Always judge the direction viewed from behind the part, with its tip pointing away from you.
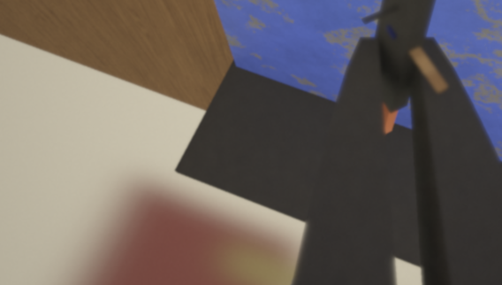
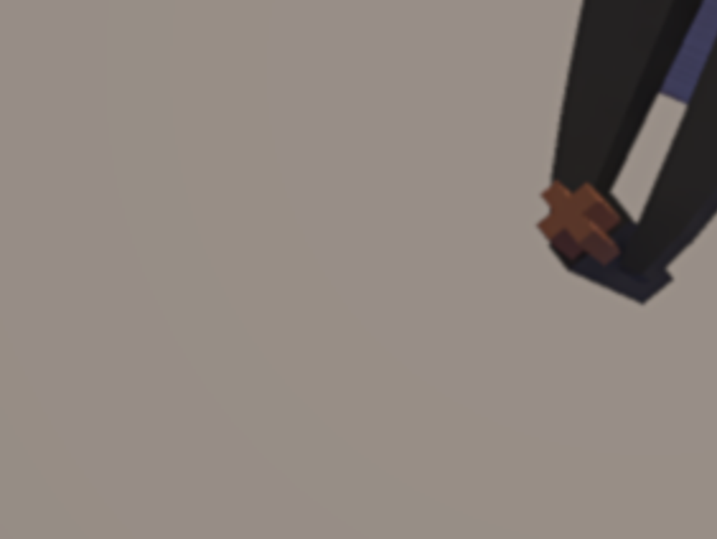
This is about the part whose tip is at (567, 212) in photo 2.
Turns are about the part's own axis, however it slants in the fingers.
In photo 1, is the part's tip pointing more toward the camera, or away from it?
away
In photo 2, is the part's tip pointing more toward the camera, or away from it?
toward
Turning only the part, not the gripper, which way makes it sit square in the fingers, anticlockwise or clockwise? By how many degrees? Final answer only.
clockwise, 27°
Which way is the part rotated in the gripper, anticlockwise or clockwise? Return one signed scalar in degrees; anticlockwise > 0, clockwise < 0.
27
